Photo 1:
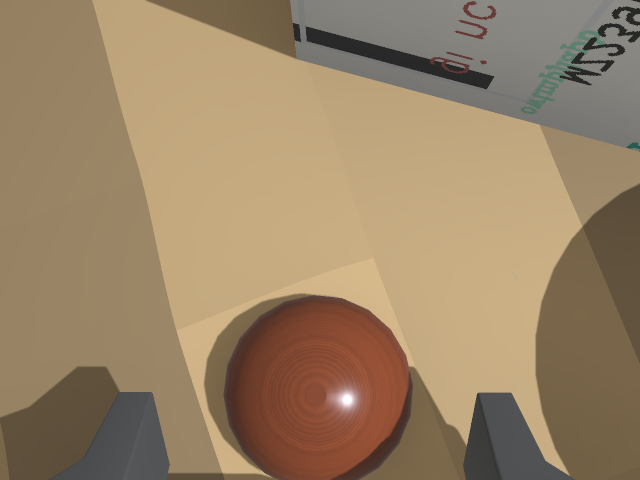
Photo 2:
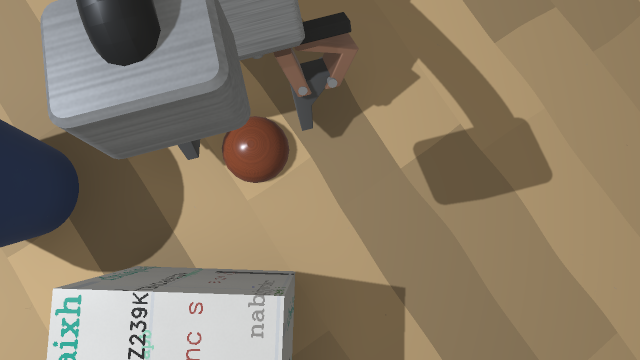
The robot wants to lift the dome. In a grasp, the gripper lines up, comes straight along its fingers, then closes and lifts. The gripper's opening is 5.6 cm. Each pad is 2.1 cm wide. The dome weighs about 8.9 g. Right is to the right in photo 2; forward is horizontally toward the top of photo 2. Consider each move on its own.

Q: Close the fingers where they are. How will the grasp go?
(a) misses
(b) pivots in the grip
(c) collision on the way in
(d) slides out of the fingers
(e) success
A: d

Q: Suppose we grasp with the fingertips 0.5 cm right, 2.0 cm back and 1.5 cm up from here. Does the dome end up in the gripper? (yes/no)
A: no

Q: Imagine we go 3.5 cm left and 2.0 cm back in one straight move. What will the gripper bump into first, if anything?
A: The dome

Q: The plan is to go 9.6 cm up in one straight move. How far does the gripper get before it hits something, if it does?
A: All the way

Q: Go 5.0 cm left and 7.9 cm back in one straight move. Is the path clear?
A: No
